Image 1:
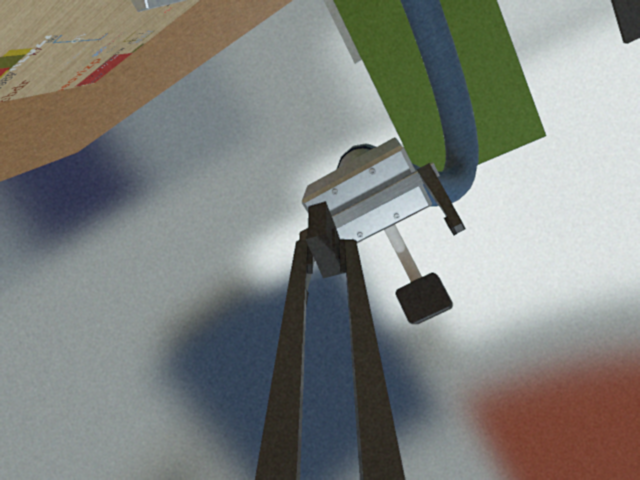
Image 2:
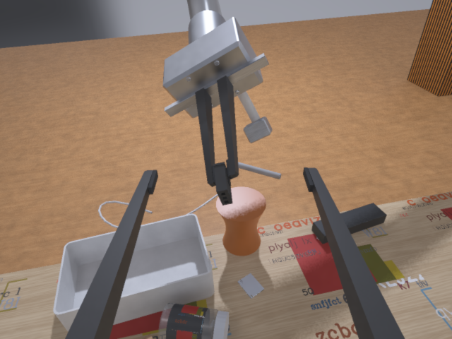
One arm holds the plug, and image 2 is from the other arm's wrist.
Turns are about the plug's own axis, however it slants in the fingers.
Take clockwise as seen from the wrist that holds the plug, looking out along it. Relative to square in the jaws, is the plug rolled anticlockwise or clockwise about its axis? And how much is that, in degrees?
17° anticlockwise
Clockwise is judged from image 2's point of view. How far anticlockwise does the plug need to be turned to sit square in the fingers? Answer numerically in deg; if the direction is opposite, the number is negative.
17
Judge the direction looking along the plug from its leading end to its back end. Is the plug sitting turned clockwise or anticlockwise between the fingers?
clockwise
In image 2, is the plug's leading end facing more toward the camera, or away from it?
toward
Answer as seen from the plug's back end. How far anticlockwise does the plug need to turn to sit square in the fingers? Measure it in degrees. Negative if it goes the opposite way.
-17
